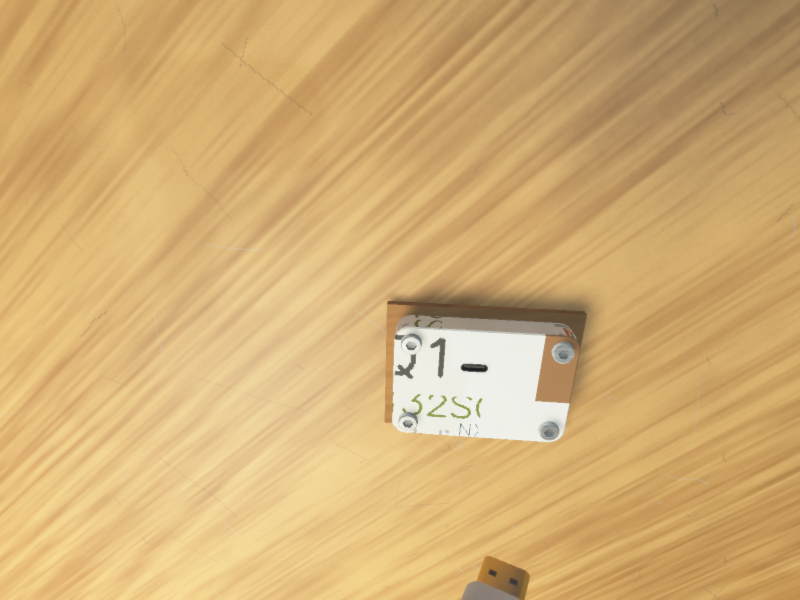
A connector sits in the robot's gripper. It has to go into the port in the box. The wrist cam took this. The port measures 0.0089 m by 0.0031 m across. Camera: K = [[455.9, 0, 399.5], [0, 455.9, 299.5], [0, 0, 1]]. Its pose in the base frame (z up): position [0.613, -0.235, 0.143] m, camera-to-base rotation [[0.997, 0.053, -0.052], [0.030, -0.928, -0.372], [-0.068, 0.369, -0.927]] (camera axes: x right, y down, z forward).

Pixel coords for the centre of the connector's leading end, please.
(506, 566)
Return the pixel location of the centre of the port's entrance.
(474, 367)
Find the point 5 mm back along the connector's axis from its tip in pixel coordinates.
(499, 590)
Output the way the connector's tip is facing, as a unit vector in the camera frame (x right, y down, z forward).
[0.43, -0.32, 0.84]
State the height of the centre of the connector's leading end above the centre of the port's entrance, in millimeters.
71 mm
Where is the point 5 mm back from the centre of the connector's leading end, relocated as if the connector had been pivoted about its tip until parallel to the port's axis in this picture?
(511, 593)
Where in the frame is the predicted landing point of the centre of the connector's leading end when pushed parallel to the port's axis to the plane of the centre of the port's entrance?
(474, 367)
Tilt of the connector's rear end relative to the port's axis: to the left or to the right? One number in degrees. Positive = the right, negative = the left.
-21
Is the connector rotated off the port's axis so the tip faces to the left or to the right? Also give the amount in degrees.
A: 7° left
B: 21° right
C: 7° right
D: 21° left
B
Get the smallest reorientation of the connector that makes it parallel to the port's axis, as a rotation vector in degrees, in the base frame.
[0, 22, 0]
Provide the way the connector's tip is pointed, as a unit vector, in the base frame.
[0.37, 0.00, -0.93]
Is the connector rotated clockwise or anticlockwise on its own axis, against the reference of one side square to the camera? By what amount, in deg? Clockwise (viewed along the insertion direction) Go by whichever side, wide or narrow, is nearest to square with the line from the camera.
Anticlockwise, 5°
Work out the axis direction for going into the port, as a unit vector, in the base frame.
[0.00, 0.00, -1.00]
